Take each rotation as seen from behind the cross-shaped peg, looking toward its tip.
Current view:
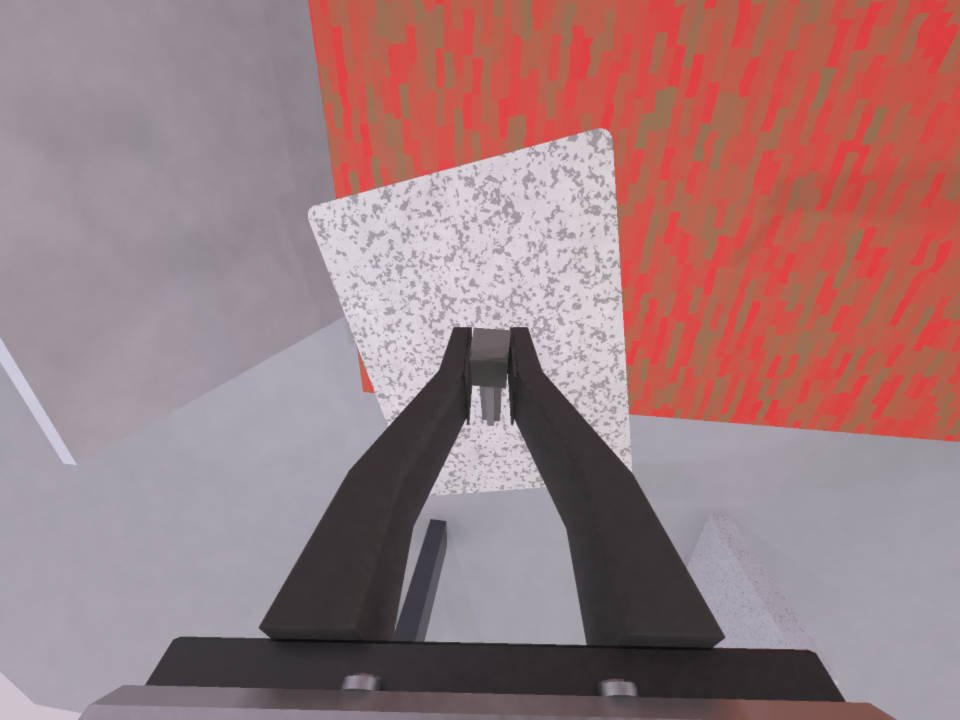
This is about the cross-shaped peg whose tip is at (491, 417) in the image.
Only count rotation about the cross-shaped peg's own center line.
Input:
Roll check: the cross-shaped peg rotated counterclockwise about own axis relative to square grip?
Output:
no

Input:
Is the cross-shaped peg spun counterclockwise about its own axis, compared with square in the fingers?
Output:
no
